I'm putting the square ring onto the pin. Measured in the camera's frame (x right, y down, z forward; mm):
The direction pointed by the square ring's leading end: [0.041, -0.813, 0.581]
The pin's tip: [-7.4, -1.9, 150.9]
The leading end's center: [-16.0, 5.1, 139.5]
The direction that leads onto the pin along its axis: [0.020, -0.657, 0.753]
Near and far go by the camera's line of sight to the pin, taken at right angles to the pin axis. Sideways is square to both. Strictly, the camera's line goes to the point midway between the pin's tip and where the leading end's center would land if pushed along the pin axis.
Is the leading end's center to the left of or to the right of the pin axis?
Left
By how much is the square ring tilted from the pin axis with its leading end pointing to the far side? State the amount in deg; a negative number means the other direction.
-13
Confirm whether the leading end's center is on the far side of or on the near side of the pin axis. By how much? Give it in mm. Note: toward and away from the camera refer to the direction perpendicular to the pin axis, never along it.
Near side, 1.0 mm
